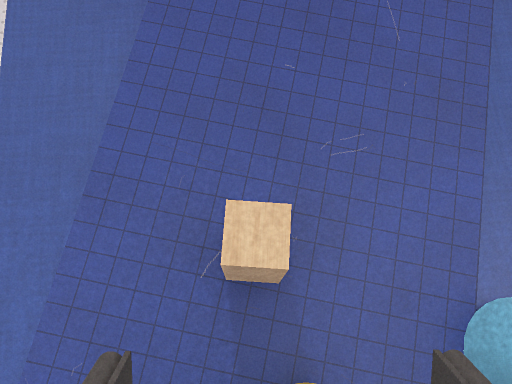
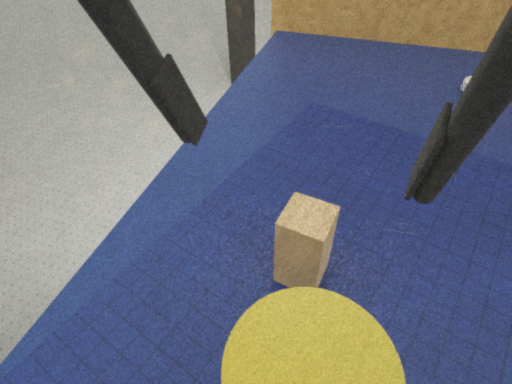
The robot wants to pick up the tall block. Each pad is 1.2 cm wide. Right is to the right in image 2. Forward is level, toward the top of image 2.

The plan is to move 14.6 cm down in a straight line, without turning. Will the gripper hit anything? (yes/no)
yes
